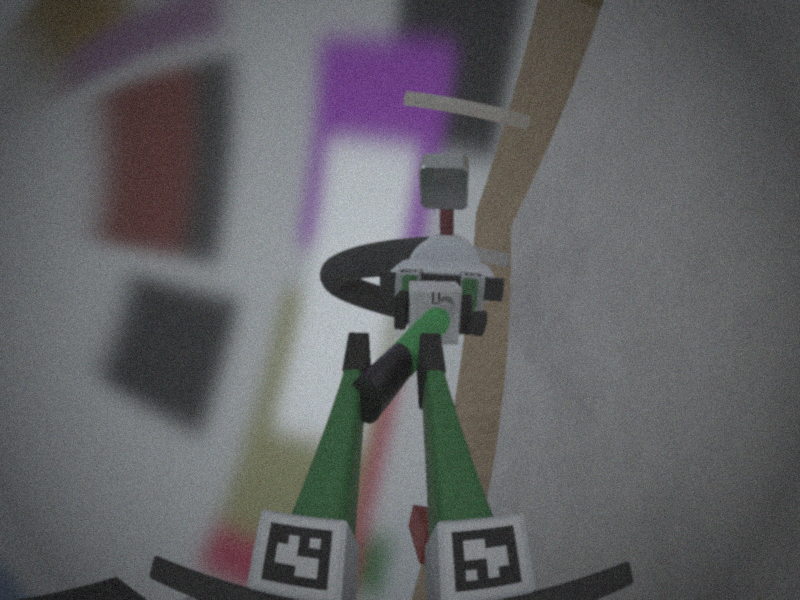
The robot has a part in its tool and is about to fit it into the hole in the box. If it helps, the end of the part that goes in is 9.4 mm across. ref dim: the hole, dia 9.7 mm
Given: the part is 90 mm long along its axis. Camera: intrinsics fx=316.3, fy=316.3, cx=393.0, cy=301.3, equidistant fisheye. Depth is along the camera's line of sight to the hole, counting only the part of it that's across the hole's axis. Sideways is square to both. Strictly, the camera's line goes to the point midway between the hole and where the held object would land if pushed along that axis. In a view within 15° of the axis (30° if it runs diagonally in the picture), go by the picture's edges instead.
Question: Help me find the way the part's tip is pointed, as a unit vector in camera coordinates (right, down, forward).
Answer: [0.38, -0.24, 0.89]
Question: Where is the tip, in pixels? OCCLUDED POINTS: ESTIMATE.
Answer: [445, 310]
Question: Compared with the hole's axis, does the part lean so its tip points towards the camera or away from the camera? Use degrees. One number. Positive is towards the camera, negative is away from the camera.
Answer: -11
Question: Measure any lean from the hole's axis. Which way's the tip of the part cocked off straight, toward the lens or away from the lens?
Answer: Away
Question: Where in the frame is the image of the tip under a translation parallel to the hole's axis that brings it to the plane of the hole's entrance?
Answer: [443, 305]
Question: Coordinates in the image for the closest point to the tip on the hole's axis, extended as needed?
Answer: [448, 309]
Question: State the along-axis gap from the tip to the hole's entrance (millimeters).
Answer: 9
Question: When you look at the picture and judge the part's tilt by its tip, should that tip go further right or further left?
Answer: The tip should go further left.
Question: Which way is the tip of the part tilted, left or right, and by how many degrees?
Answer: Right, 19 degrees
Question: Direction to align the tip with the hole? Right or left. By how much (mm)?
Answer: 1 mm right
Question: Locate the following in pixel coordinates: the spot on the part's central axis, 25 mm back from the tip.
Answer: [432, 325]
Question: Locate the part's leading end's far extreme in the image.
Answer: [449, 318]
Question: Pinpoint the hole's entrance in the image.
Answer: [445, 304]
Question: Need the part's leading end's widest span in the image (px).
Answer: 17
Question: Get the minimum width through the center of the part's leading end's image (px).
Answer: 16
